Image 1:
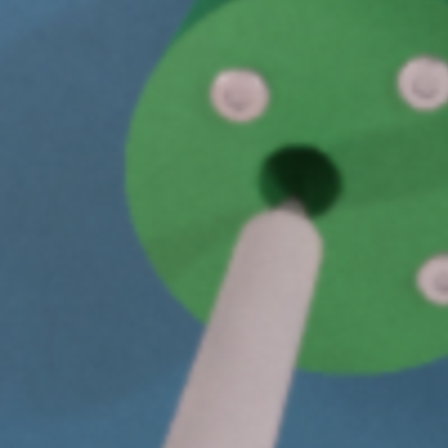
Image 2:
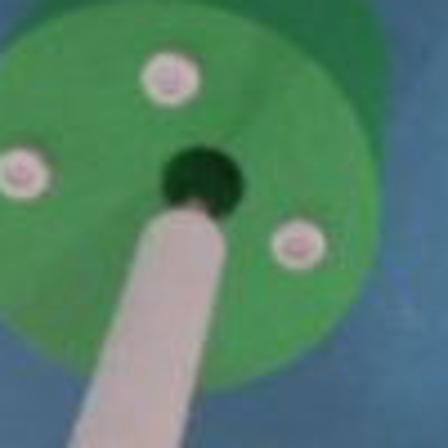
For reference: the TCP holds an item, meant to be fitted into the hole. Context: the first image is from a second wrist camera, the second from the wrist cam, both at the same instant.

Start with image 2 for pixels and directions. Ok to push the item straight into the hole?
Yes. It's lined up and straight, so push it straight in.
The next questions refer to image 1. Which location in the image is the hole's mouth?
(299, 184)
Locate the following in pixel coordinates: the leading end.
(295, 199)
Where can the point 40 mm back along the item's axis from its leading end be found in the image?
(225, 426)
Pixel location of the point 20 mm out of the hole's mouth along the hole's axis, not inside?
(271, 279)
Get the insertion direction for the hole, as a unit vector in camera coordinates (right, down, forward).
[-0.03, -0.37, 0.93]
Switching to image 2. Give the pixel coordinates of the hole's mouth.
(202, 186)
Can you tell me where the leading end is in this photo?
(197, 198)
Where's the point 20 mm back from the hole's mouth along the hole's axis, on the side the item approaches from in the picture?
(173, 281)
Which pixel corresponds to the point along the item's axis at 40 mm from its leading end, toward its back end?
(130, 425)
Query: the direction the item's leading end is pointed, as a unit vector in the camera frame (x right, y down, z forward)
[-0.04, -0.36, 0.93]
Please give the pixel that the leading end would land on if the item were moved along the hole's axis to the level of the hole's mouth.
(201, 184)
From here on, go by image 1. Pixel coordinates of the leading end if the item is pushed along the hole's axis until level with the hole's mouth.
(299, 185)
